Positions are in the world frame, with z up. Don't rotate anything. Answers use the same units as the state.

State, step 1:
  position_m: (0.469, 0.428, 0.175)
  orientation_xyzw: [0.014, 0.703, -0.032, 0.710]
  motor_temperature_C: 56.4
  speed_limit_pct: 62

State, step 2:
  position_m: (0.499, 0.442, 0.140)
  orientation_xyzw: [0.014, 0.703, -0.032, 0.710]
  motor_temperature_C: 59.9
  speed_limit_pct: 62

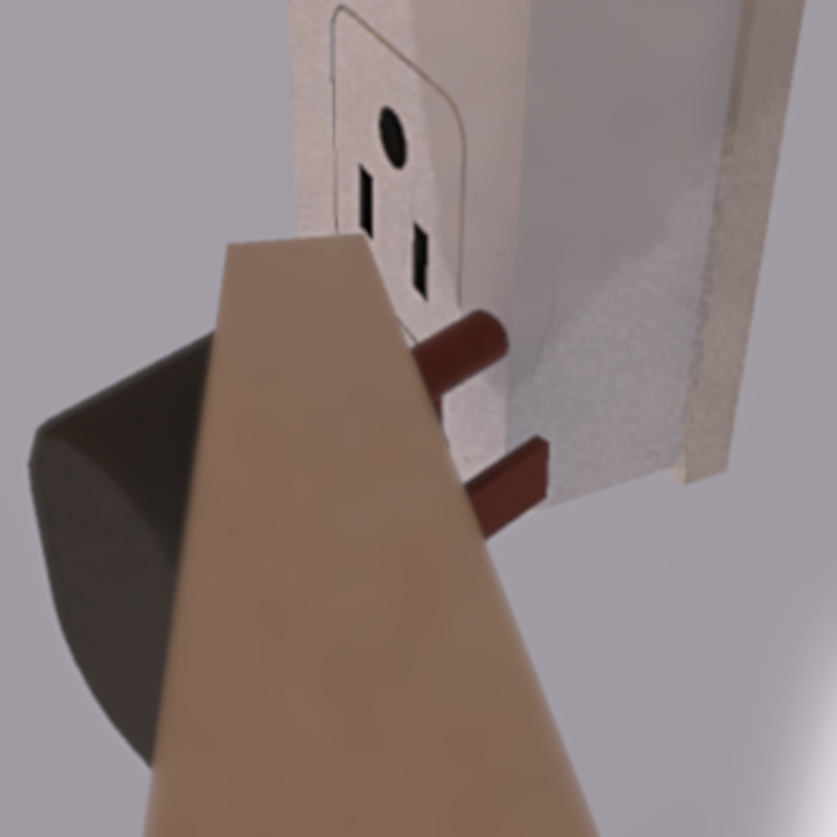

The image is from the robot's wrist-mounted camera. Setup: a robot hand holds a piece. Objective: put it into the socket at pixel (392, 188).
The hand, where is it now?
(0.499, 0.442, 0.140)
